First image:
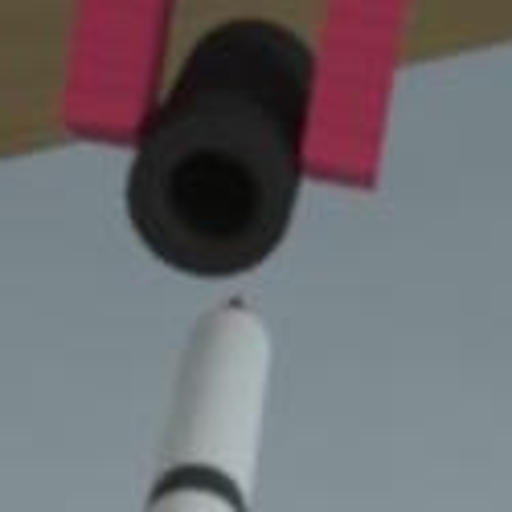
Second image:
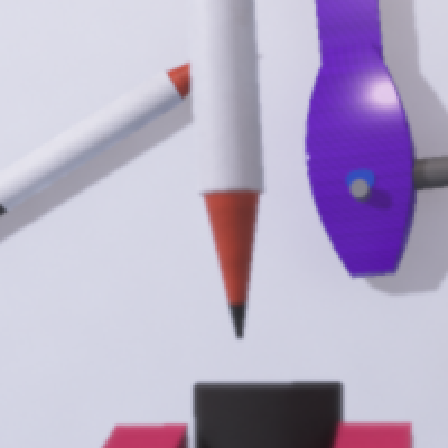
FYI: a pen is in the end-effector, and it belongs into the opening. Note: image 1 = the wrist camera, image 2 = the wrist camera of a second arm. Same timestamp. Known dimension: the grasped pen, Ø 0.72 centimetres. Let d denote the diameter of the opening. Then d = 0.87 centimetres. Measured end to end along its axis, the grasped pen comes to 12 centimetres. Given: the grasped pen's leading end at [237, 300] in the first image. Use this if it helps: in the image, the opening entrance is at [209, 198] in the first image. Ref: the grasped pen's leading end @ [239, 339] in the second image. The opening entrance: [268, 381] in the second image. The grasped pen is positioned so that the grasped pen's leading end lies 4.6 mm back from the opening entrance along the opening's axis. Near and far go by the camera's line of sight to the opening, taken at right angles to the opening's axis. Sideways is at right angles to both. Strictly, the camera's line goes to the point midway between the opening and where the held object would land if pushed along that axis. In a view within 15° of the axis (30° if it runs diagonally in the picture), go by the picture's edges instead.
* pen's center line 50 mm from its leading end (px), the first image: [204, 472]
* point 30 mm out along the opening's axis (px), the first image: [174, 286]
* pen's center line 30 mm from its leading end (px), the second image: [224, 59]
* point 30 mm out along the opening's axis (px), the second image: [263, 89]
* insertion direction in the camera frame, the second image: [0.01, 1.00, 0.07]
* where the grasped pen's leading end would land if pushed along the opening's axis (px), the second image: [240, 382]
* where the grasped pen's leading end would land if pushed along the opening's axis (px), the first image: [241, 286]
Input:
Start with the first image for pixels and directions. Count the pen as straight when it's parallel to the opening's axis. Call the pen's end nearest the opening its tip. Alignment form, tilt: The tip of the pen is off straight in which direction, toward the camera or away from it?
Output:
The tip is off straight by 2° away from the camera.
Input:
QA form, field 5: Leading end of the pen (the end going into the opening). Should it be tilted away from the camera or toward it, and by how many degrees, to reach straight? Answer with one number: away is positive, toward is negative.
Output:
-2°
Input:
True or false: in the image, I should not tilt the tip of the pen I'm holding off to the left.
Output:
True
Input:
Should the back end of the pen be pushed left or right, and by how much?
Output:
Left, 2°
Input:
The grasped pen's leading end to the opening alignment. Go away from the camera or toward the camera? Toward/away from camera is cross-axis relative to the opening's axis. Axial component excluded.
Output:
toward
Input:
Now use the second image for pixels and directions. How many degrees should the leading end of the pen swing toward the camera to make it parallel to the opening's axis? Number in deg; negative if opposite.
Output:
1
